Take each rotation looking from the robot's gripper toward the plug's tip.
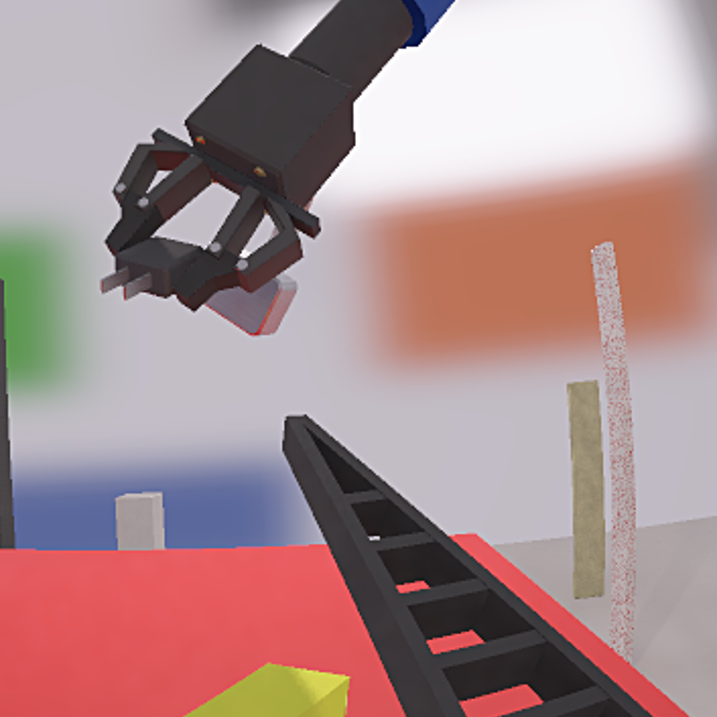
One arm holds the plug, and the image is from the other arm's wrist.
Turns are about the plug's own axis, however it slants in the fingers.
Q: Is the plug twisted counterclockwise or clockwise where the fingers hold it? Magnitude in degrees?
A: clockwise, 18 degrees
